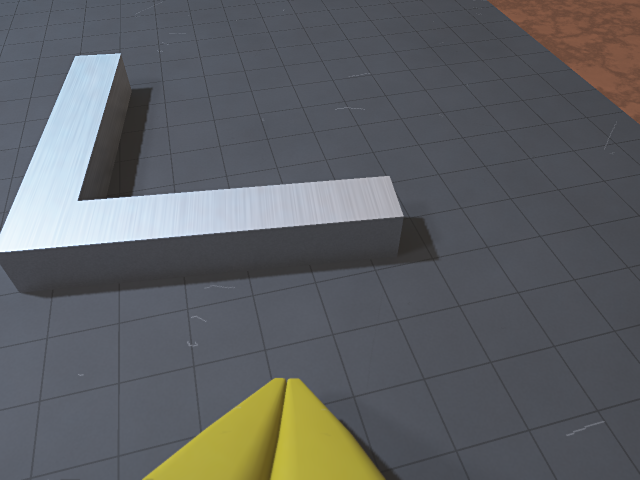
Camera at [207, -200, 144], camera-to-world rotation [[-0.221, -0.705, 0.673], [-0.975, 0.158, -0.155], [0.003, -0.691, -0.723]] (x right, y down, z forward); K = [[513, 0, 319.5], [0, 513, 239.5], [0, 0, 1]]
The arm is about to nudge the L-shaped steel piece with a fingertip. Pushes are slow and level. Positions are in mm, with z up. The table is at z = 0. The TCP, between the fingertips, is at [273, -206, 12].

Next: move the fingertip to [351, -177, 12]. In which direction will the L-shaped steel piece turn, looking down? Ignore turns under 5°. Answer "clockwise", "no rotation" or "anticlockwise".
no rotation

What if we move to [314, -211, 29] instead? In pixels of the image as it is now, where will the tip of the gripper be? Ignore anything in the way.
[275, 247]
